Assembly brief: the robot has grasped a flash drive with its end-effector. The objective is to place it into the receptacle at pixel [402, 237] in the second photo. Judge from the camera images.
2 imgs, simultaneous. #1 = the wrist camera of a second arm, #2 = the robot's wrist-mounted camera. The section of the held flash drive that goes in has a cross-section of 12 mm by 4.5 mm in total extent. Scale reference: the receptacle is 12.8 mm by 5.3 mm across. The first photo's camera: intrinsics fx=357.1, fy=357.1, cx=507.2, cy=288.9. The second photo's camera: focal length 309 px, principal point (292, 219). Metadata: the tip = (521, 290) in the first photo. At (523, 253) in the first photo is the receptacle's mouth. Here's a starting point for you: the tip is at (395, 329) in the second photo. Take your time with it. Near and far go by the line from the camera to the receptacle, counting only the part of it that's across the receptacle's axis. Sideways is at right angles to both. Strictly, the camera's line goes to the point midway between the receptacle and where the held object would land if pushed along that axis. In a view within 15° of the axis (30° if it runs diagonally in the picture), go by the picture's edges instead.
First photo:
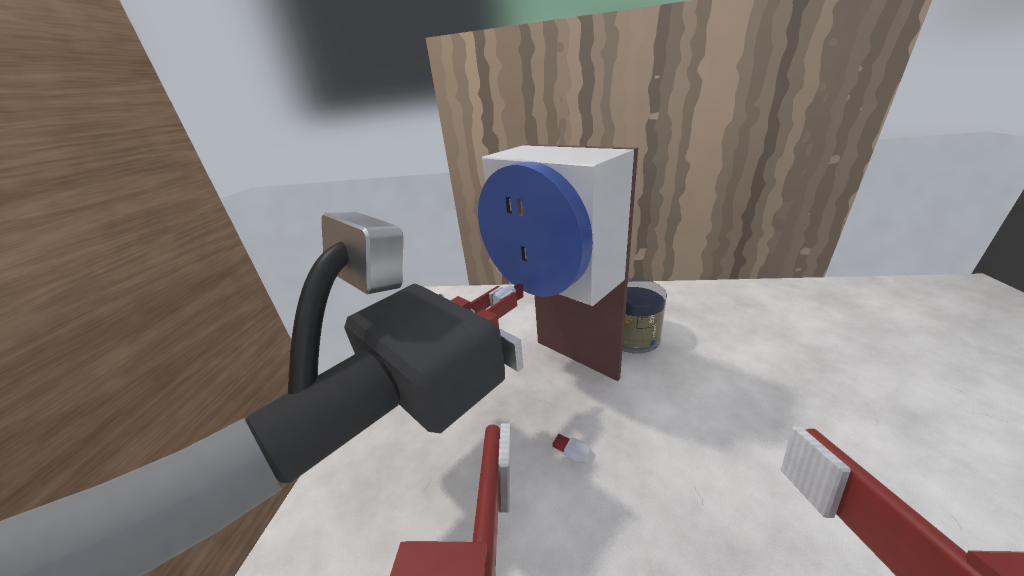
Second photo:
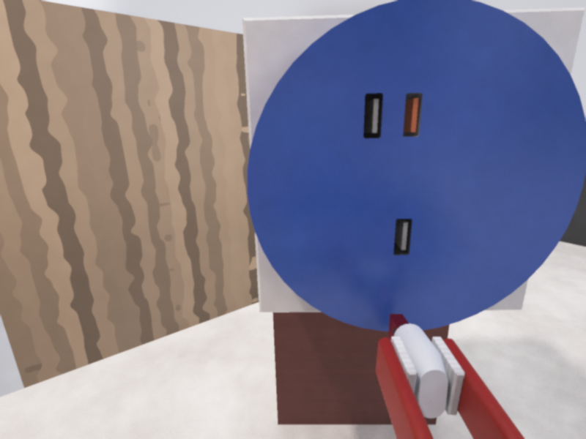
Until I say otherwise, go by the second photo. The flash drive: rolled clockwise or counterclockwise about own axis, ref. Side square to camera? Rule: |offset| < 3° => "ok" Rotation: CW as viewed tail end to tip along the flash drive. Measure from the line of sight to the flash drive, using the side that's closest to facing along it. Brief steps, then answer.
Across its tip, its midline runs from (388, 329) to (401, 329)
Square to the camera, that would run from (389, 332) to (400, 326)
So it's rolled about 31° clockwise
So: clockwise
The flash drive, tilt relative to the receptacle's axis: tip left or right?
left
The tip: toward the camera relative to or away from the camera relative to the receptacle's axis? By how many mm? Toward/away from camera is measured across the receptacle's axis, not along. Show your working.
The second photo: tip at (395, 329), receptacle at (402, 237)
The first photo: tip at (521, 290), receptacle at (523, 253)
Let g be the gap along the axis, d the offset away from the second photo's camera, and s the offset to the right in the second photo
s ≈ -18.9 mm
In the second photo it looks 21.7 mm out along the axis: 0.45 g + 0.88 d + 0.17 s = 21.7
In the first photo it looks 16.3 mm out along the axis: 0.75 g + 0.01 d - 0.66 s = 16.3
Solving: g = 4.8 mm, d = 25.9 mm
So: away, 25.9 mm
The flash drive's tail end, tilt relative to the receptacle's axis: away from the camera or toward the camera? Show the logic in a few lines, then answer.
If it were straight, the flash drive would be seen about 39° from end-on
It's seen about 33° from end-on
Its tail end leans 39 - 33 = 6° toward the camera, so its tip points away from the camera
So: toward
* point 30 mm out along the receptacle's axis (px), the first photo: (497, 268)
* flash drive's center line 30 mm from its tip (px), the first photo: (496, 302)
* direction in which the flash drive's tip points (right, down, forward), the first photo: [0.69, -0.33, 0.65]
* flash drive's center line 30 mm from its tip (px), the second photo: (432, 392)
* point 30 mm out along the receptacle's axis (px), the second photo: (443, 279)
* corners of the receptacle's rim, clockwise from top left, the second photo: (396, 218), (412, 218), (409, 255), (393, 255)
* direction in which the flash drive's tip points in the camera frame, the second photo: [0.02, -0.17, 0.98]
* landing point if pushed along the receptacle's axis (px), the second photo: (391, 321)
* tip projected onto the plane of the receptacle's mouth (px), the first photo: (525, 287)
